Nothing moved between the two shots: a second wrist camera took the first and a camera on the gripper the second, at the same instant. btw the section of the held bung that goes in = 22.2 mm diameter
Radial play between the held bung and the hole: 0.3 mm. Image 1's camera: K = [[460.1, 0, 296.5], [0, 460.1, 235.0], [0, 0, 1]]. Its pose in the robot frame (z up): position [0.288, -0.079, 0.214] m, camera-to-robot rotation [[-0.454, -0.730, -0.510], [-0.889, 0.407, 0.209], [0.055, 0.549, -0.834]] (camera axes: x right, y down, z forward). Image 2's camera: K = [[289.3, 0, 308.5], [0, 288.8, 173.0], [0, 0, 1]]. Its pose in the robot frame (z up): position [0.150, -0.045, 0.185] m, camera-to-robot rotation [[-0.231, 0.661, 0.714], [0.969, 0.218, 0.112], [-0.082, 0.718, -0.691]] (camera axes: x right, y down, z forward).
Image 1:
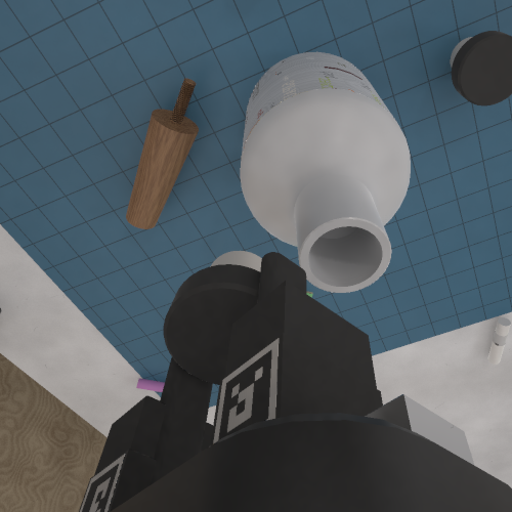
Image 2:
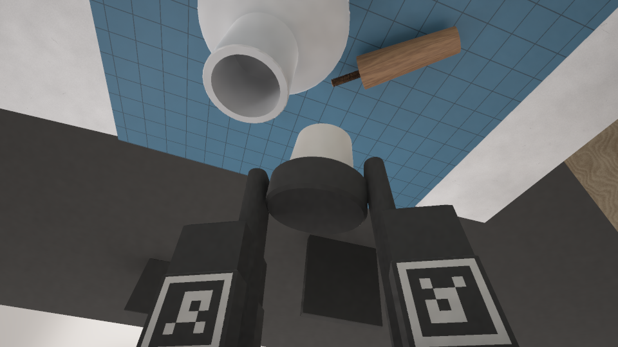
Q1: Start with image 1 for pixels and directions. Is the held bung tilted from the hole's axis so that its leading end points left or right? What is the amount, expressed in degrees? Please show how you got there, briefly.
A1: Leading end at [240, 279]
20 mm back along its center line: [231, 318]
If it were straight, that would be at [237, 327]
The difference has a component of 4.2 px left
At about 3.83 px/mm, that's 4.2 / 3.83 = 1.1 mm
Its back end leans asin(1.1 / 20) = 3° that way, so its leading end points right
Answer: Right, 3°

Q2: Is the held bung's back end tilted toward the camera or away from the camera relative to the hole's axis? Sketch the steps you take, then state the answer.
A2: Leading end at [240, 279]
20 mm back along its center line: [231, 318]
If it were straight, that would be at [237, 327]
The difference has a component of 8.5 px toward the camera
At about 2.83 px/mm, that's 8.5 / 2.83 = 3.0 mm
Its back end leans asin(3.0 / 20) = 9° that way, so its leading end points away from the camera
Answer: Toward

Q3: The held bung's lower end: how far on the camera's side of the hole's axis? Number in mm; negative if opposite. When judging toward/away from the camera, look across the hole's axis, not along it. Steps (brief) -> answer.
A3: Image 1: leading end at [240, 279], hole at [345, 257]
Image 2: leading end at [324, 142], hole at [245, 88]
Let g be the gap along the axis, d the offset away from image 1's camera, and s the offset to the right in image 1
s ≈ -32.1 mm
In image 1 it looks -0.9 mm out along the axis: 0.6 g + 0.78 d + 0.15 s = -0.9
In image 2 it looks 4.4 mm out along the axis: 0.56 g - 0.82 d - 0.11 s = 4.4
Solving: g = 4.2 mm, d = 1.8 mm
Answer: -1.8
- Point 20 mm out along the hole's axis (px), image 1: [356, 301]
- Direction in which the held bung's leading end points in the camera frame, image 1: [0.01, -0.42, 0.91]
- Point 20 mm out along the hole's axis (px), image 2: [229, 125]
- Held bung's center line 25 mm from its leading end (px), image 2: [316, 203]
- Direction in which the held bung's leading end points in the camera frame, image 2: [0.13, -0.81, 0.57]
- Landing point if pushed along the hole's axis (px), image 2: [324, 135]
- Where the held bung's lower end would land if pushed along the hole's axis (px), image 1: [241, 271]

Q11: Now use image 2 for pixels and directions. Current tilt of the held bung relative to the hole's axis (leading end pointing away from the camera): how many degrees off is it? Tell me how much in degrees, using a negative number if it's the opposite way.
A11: -9

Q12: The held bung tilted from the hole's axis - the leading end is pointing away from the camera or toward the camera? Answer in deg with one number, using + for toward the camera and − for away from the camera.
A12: 9
